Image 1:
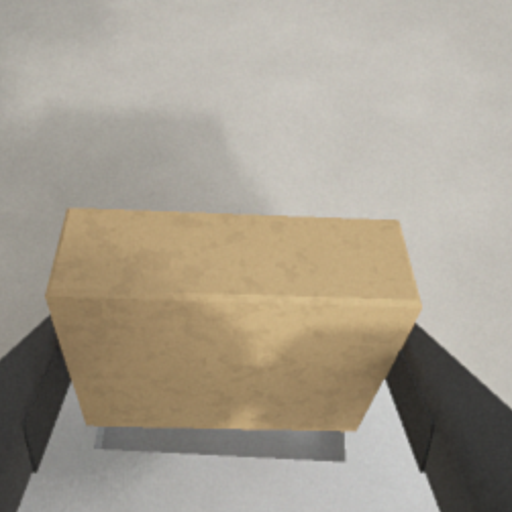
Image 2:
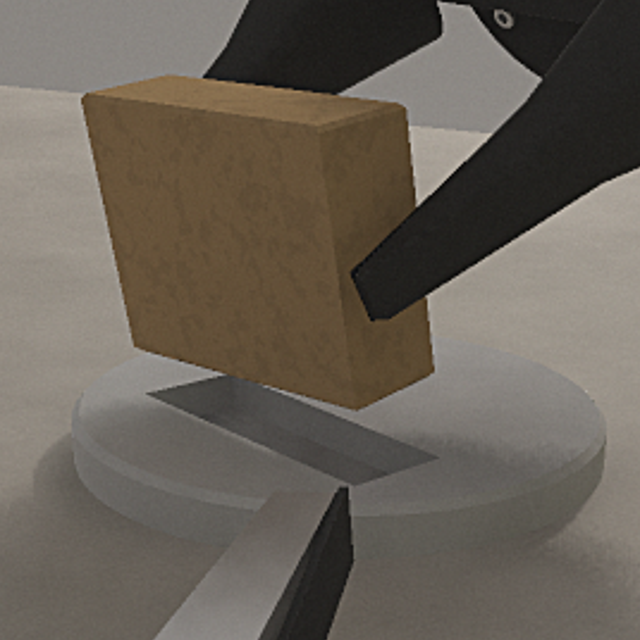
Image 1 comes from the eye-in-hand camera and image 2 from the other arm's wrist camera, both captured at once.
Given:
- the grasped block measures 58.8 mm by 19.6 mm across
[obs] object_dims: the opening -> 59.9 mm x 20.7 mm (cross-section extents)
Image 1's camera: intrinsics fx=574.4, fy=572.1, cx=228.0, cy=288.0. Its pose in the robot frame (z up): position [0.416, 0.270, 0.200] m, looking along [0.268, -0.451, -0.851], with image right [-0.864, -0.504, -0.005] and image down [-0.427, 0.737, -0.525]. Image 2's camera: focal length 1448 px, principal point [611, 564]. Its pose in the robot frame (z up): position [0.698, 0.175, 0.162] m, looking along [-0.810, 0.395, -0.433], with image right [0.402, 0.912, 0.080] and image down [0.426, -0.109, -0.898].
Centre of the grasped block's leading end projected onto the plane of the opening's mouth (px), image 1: [223, 408]
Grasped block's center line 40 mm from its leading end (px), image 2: [244, 142]

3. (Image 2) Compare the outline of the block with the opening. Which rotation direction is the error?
Counterclockwise

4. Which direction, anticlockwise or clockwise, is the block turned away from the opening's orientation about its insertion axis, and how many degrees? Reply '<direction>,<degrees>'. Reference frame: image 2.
anticlockwise,3
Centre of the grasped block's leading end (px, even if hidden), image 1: [222, 390]
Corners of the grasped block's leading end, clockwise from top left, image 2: [141, 350], [214, 321], [428, 376], [356, 411]
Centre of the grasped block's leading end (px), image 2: [279, 363]
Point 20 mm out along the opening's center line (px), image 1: [220, 382]
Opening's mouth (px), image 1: [221, 413]
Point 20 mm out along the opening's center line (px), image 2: [285, 321]
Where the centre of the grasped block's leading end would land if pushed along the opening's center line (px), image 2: [281, 425]
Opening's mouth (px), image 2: [287, 424]

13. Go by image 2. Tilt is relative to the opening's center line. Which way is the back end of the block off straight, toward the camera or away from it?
Toward the camera, by 2°.

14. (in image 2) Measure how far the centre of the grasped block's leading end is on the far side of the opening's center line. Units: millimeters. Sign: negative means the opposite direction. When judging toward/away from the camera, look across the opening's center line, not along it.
-0.5
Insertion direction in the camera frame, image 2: [-0.08, 0.90, 0.43]
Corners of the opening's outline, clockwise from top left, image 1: [107, 369], [341, 380], [345, 462], [93, 448]

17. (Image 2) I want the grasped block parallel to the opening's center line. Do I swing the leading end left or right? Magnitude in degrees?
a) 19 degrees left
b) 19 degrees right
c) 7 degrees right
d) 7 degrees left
d

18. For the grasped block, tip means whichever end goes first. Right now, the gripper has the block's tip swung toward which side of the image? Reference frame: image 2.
Right
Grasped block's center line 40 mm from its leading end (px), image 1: [233, 280]

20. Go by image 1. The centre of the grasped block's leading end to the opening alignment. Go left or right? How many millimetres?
Left, 0.5 mm
